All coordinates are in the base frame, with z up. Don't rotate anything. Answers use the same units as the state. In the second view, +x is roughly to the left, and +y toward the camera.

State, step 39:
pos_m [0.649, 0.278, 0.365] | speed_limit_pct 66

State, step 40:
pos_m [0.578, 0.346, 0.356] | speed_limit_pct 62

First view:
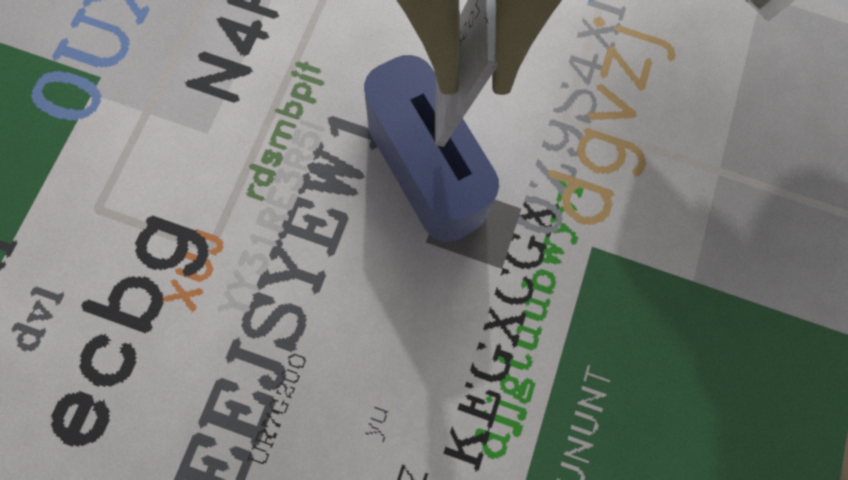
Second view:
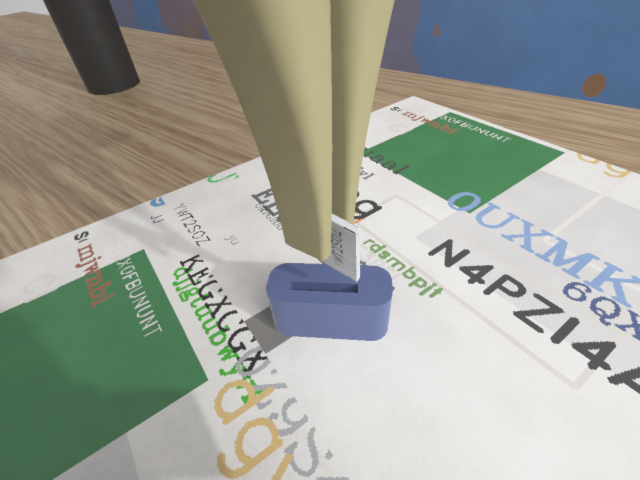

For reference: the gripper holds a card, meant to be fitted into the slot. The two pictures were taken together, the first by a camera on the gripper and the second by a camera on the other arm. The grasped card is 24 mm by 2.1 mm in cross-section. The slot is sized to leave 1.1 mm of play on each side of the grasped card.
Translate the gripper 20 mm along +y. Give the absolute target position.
[0.578, 0.366, 0.356]
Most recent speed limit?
62%
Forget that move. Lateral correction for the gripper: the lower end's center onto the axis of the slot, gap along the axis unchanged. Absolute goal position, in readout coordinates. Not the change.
[0.581, 0.346, 0.356]
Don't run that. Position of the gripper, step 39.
[0.649, 0.278, 0.365]
